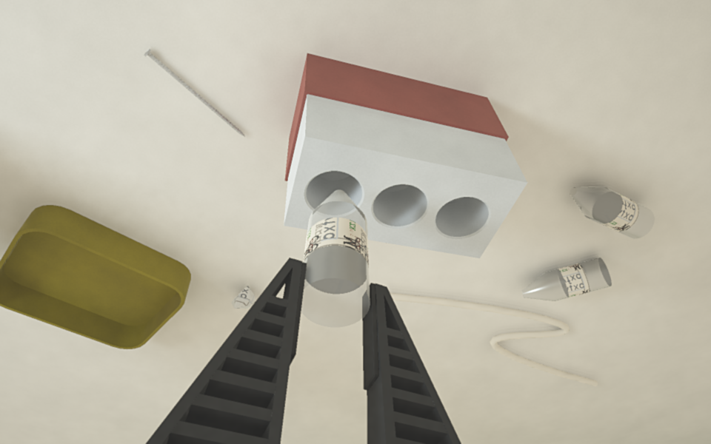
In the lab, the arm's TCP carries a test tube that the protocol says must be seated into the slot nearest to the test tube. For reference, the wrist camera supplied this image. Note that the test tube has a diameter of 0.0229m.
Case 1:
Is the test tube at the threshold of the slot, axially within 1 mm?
No
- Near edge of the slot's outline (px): [333, 172]

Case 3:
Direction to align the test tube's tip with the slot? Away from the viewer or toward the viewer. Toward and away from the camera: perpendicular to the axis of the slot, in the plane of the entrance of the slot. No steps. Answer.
Away
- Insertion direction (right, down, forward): [-0.05, -0.67, 0.75]

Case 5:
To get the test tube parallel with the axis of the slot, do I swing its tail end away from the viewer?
Yes

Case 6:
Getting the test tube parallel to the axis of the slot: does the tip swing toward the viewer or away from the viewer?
Toward
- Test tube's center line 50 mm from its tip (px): [335, 277]

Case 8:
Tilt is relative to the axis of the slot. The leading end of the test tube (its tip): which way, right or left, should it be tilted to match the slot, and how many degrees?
Left, 3°

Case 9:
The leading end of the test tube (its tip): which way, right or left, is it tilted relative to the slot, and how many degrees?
Right, 3°
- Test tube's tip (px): [339, 195]
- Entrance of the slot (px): [334, 195]
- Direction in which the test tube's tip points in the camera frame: [0.00, -0.61, 0.80]
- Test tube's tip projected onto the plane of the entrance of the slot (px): [338, 182]
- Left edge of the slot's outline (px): [305, 195]
